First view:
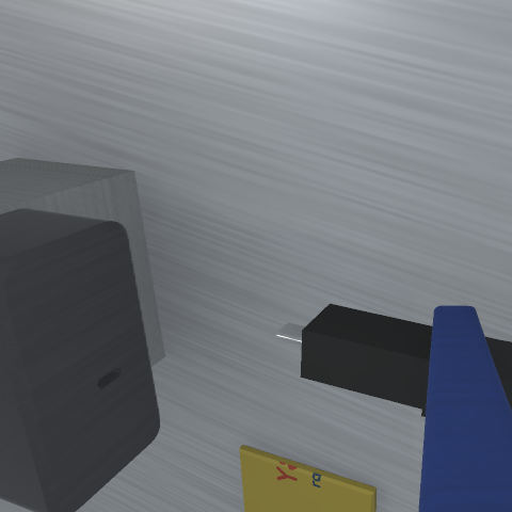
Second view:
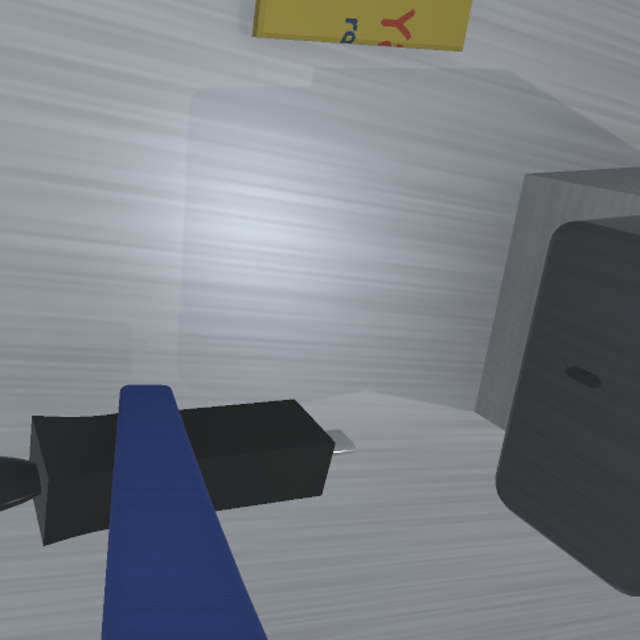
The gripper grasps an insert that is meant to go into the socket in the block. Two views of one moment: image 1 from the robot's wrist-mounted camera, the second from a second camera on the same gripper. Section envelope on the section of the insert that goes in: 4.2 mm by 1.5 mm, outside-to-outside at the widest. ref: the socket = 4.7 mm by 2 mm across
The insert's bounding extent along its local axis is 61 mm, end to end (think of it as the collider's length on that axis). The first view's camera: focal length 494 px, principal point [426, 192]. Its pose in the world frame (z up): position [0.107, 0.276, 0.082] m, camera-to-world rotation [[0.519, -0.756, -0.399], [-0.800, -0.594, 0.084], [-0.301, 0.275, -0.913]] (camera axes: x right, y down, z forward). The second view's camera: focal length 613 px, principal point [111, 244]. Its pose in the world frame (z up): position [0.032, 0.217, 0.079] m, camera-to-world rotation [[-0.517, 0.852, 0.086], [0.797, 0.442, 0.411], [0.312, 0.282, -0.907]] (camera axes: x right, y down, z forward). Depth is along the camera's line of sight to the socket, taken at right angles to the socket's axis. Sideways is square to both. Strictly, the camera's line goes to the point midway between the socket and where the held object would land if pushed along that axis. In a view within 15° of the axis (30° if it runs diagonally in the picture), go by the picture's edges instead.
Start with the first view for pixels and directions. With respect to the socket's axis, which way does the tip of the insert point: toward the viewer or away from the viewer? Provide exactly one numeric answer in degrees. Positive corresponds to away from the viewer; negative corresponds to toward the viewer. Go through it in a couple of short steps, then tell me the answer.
If it were straight, the insert would be seen about 60° from end-on
It's seen about 64° from end-on
Its rear end leans 64 - 60 = 4° away from the viewer, so its tip points toward the viewer
Answer: -4

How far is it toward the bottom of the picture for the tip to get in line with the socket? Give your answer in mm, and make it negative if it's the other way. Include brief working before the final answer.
Tip at [282, 330], socket at [110, 377]
Gap along the axis ≈ 28.8 mm
Pushed straight in, it lands at [143, 302]
Its miss has a component of 82.5 px toward the top of the picture
Scale that way ≈ 6.31 px/mm
Offset = 82.5 / 6.31 = 13.1 mm
Answer: +13.1

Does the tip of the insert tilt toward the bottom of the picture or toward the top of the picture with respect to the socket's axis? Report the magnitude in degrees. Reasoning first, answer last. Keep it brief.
Tip at [282, 330]
20 mm back along its center line: [398, 358]
If it were straight, that would be at [396, 354]
The difference has a component of 3.2 px toward the bottom of the picture
At about 6.85 px/mm, that's 3.2 / 6.85 = 0.5 mm
Its rear end leans asin(0.5 / 20) = 1° that way, so its tip points toward the top of the picture
Answer: Up, 1 deg
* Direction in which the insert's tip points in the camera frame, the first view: [-0.96, -0.15, 0.23]
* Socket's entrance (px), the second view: [582, 376]
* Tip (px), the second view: [346, 441]
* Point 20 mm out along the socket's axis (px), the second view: [464, 400]
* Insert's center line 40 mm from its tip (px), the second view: [54, 475]
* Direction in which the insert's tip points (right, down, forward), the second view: [0.96, -0.01, 0.29]
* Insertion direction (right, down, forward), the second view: [0.95, -0.08, 0.30]
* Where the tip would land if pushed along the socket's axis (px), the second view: [507, 406]

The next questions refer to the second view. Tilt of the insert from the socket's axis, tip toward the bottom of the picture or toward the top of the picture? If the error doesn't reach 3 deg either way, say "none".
Down

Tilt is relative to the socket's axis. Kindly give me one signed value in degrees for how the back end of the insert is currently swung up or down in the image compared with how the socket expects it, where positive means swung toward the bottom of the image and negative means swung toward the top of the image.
-4°

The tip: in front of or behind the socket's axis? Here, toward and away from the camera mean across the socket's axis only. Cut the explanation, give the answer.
Behind

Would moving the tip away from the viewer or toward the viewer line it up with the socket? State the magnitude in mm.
Toward, 13.0 mm
